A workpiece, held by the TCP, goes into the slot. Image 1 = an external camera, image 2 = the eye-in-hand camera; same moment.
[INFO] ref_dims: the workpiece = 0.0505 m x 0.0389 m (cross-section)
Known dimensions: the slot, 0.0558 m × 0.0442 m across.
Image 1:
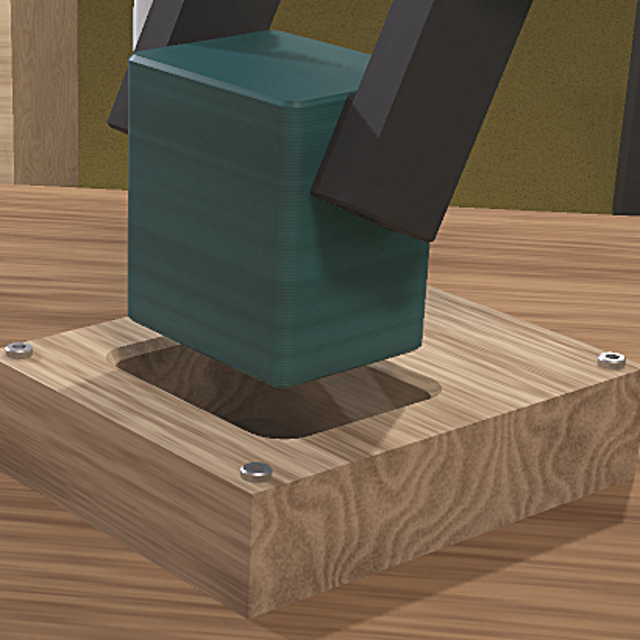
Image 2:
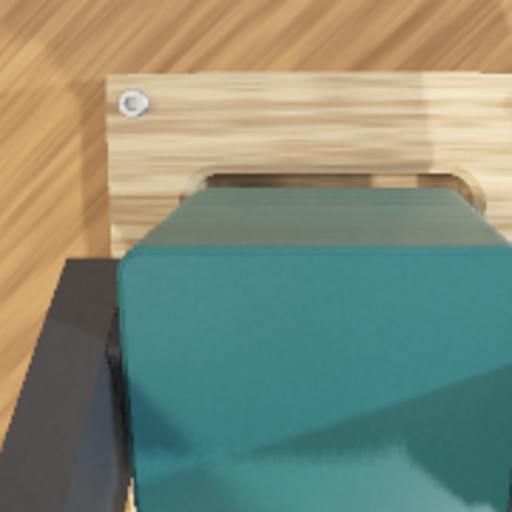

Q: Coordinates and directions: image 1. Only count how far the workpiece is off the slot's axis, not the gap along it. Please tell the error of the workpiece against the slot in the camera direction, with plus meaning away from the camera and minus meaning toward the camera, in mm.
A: -1.9 mm
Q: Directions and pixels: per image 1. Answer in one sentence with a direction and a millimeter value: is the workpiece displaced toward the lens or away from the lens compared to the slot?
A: It is displaced 1.9 mm toward the lens.
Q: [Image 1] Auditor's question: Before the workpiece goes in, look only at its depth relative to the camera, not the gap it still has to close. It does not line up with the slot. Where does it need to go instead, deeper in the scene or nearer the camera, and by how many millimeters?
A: Deeper in the scene, 1.9 mm
